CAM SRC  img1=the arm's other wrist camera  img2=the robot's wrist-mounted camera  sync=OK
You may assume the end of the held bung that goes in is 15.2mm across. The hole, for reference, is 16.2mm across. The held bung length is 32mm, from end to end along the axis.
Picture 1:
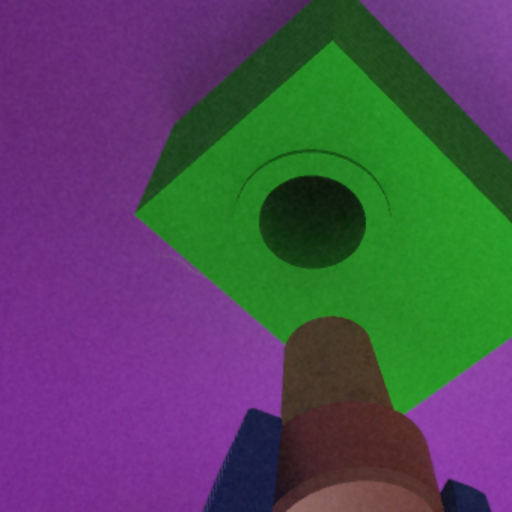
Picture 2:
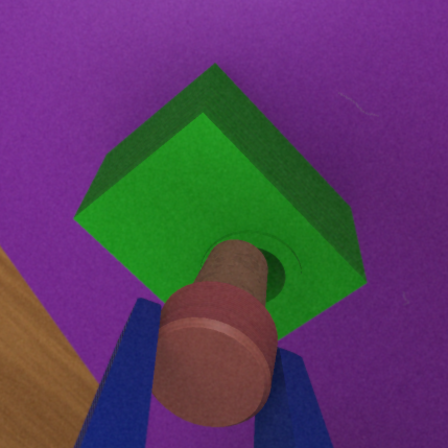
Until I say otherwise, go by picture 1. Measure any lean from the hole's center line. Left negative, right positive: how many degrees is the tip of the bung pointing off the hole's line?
-7°
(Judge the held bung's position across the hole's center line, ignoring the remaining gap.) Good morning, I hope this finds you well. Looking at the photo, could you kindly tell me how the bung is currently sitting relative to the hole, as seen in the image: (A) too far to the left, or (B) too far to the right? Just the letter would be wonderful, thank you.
B
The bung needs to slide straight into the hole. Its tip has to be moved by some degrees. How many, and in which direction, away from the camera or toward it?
3 degrees, away from the camera.
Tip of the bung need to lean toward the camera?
No
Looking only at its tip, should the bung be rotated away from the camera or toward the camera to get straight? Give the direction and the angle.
Away from the camera, 3°
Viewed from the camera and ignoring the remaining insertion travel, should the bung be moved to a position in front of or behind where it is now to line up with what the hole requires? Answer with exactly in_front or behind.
in_front
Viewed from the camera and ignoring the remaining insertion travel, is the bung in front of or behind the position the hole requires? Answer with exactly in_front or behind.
behind
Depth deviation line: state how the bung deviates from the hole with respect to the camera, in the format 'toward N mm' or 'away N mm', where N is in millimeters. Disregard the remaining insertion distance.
away 12.6 mm
